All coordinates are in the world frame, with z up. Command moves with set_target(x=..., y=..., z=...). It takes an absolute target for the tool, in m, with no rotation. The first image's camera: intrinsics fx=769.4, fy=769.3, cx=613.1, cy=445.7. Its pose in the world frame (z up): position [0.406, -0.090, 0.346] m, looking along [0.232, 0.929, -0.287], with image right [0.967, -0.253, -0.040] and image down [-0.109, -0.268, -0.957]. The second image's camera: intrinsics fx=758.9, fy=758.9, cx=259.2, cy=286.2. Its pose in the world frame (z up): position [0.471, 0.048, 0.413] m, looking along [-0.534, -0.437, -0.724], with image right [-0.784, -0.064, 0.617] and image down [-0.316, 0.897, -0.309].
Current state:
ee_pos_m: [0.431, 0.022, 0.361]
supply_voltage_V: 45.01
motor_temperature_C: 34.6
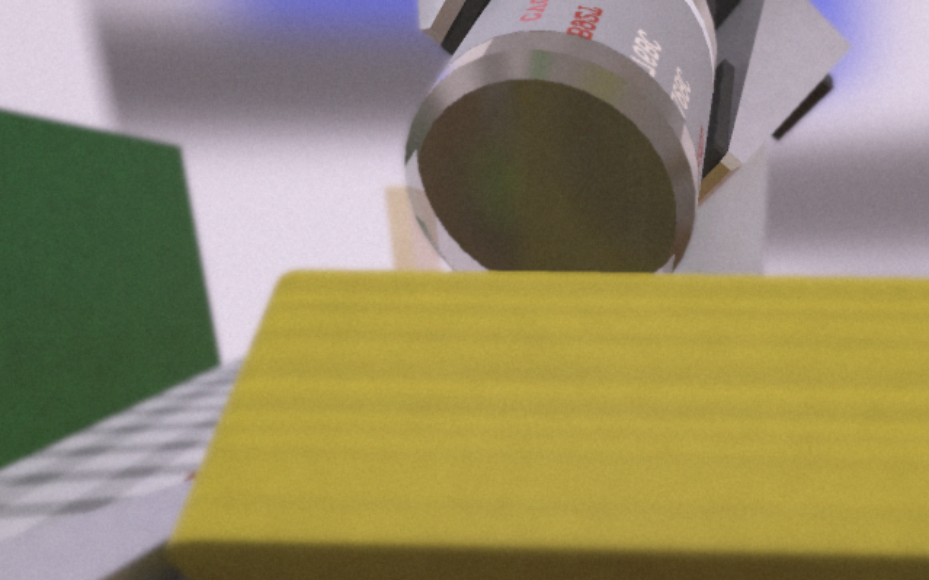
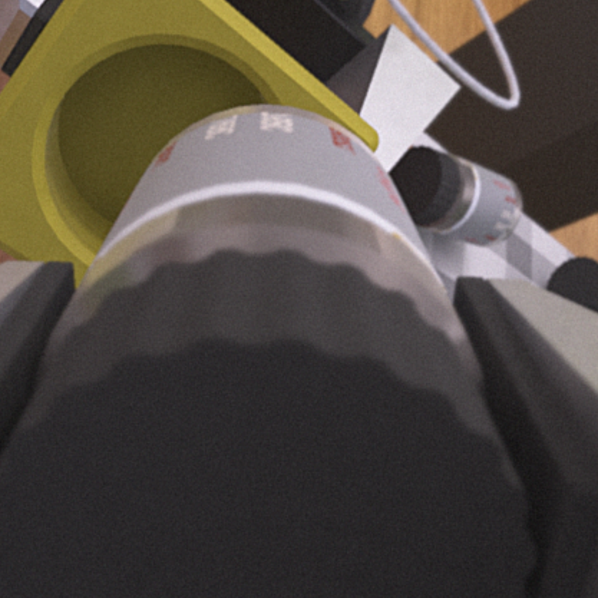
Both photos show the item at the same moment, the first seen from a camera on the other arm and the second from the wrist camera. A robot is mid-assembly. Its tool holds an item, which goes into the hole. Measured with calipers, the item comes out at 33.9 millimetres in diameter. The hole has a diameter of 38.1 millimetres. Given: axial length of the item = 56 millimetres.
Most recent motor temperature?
34.6 C

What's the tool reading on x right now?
0.431

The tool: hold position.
set_target(x=0.431, y=0.022, z=0.361)

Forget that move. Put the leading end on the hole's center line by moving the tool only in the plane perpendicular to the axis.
set_target(x=0.441, y=0.023, z=0.355)
